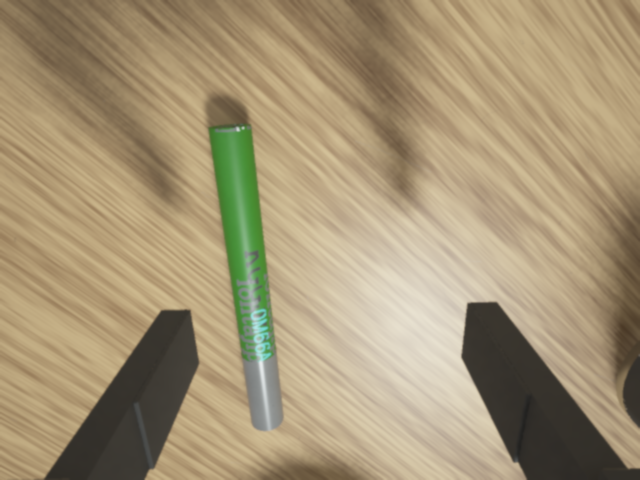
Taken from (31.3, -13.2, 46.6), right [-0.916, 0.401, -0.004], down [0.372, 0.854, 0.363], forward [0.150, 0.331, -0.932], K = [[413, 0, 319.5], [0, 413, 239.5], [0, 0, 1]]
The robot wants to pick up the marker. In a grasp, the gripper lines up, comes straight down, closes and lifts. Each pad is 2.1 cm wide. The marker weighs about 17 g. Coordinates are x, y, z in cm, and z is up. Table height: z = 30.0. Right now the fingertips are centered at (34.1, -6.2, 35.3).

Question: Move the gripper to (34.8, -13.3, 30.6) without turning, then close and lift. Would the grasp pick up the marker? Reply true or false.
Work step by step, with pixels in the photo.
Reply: Open fingertips: (120, 120) and (350, 113)
Their height above the table: 0.6 cm
Way in: clear.
The fingers overlap it by 1.0 cm from their tips.
Width at the pads: 1.5 cm
Once gripped, the pads press on it head-on.
Weight: about 17 g
Center of mass: (251, 293), 6.8 cm horizontally from the middle of where it's gripped
The pads can hold that.
Answer: true
